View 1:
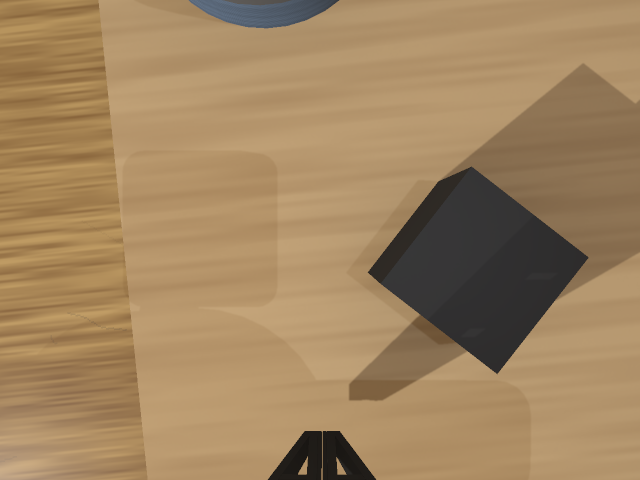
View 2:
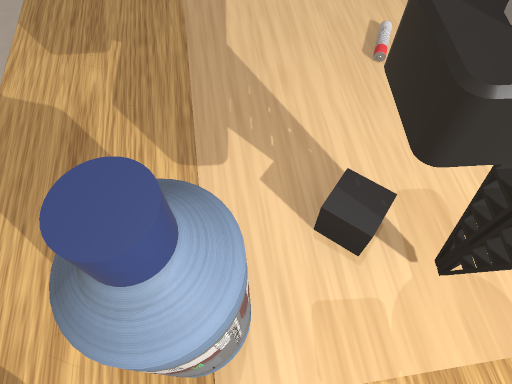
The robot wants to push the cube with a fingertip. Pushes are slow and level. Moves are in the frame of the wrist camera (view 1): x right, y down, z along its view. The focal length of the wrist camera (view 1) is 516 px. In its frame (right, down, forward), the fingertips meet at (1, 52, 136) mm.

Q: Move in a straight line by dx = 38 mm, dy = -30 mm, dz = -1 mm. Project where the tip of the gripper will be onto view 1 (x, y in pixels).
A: (467, 326)

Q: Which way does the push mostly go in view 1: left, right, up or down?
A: right

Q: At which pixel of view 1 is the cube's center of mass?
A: (464, 265)

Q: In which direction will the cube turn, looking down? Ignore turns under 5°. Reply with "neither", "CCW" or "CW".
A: CCW

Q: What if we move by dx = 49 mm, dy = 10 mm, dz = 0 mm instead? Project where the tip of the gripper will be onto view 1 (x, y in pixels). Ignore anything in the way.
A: (509, 478)
